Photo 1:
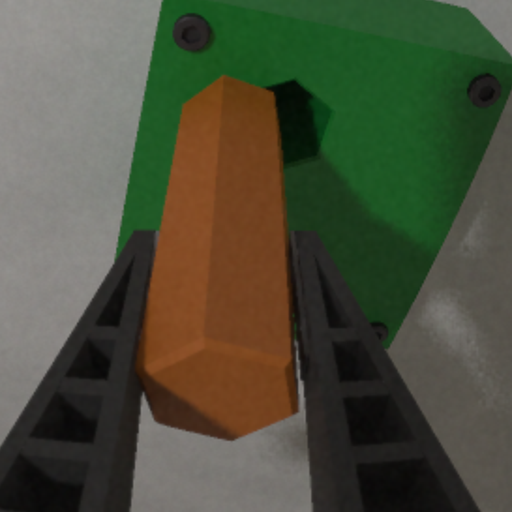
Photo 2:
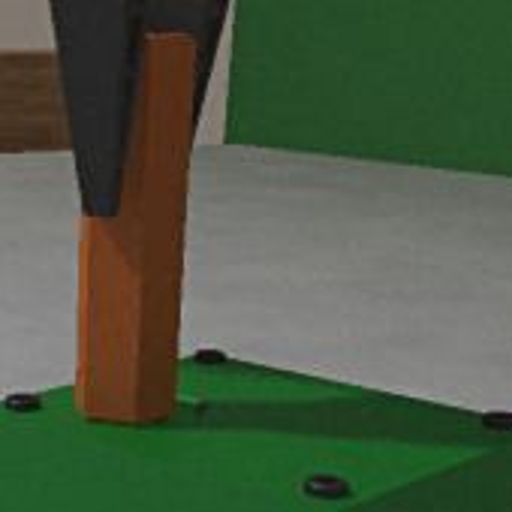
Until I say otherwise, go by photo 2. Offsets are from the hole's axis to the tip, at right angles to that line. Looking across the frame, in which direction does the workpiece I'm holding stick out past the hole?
To the left.

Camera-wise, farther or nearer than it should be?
Nearer
